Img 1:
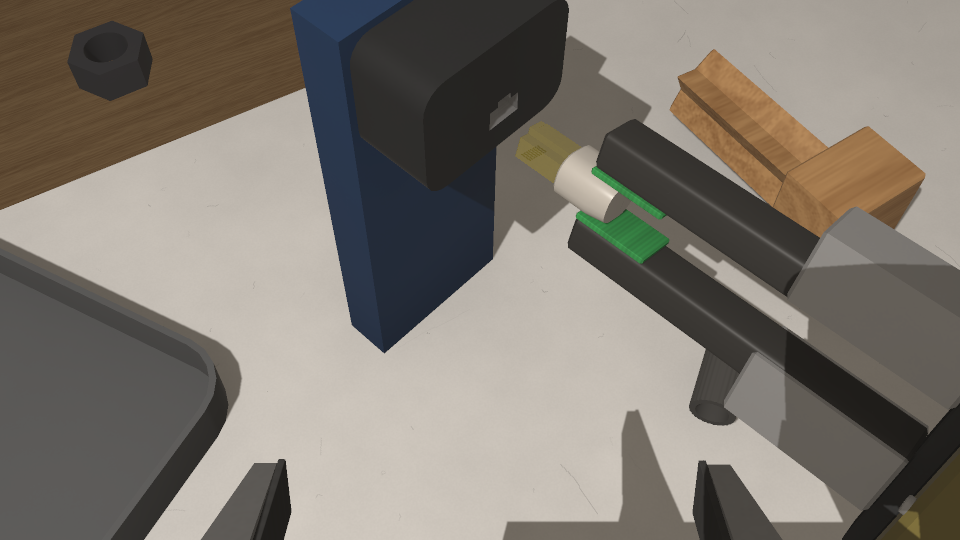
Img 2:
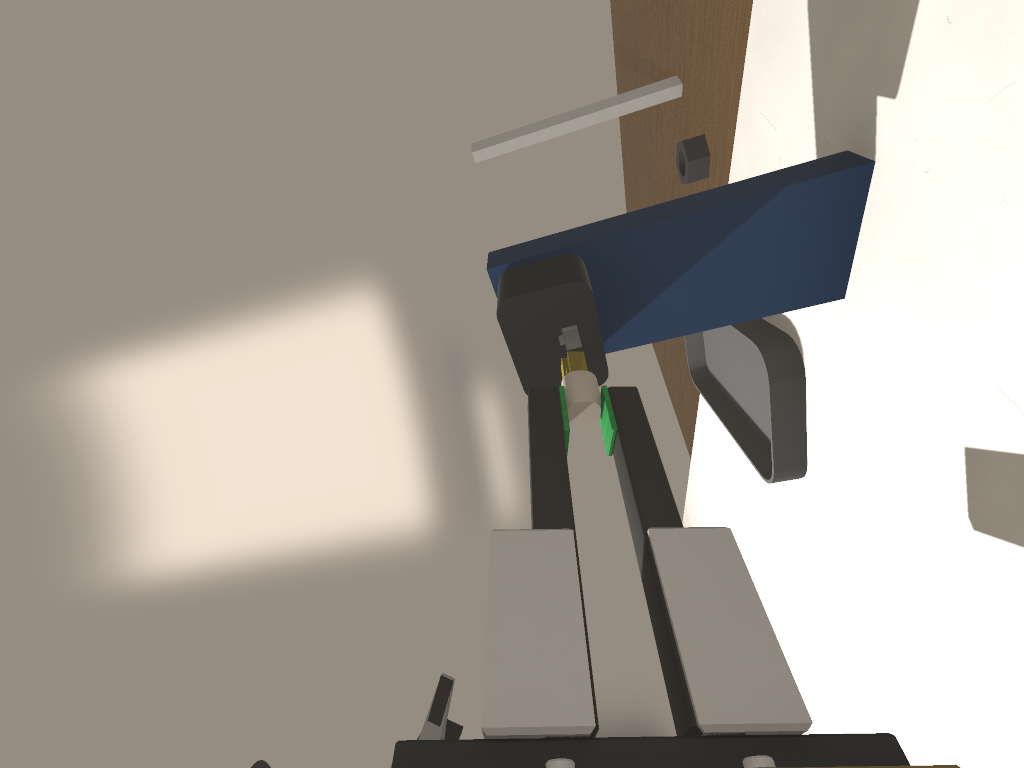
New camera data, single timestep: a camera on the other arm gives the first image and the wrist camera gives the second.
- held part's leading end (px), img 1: (530, 139)
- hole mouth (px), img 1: (503, 111)
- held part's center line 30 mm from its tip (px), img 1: (614, 197)
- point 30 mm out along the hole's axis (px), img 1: (584, 166)
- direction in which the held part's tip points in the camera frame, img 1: [-0.73, -0.57, 0.38]
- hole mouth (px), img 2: (571, 337)
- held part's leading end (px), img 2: (574, 362)
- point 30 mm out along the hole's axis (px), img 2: (579, 381)
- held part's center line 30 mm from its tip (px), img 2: (583, 411)
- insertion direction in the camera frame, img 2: [-0.01, -0.65, 0.76]
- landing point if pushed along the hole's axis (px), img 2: (571, 344)
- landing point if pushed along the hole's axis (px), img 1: (495, 115)
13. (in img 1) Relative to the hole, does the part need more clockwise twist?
No.
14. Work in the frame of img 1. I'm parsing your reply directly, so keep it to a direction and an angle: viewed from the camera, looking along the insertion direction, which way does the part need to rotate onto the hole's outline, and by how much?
counterclockwise 16°
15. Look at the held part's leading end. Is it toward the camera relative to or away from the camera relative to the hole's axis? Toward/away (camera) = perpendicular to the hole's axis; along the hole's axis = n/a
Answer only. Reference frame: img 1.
toward
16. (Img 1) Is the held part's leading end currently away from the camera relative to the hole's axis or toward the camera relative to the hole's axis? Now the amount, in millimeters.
toward, 3 mm
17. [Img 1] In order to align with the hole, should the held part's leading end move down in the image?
no
